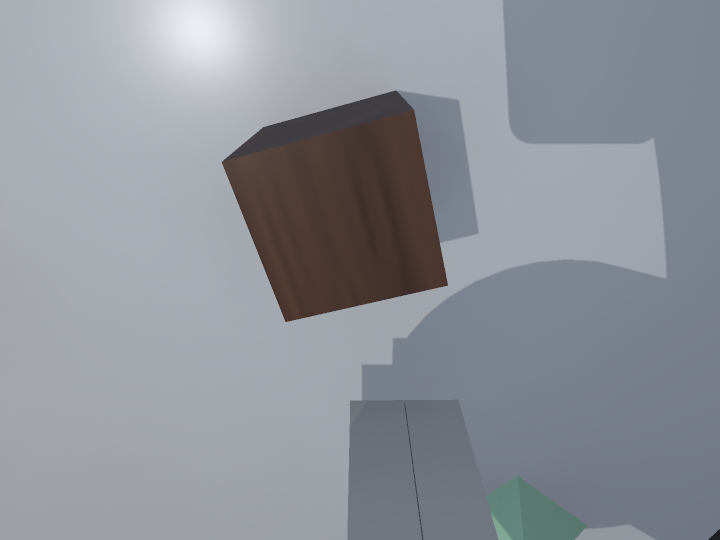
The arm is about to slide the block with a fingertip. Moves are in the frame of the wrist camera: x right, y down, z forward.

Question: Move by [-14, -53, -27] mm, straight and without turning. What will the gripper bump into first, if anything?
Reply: The block

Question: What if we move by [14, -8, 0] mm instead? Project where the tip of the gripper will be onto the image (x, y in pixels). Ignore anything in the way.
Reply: [460, 383]

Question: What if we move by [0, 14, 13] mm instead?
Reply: [397, 455]
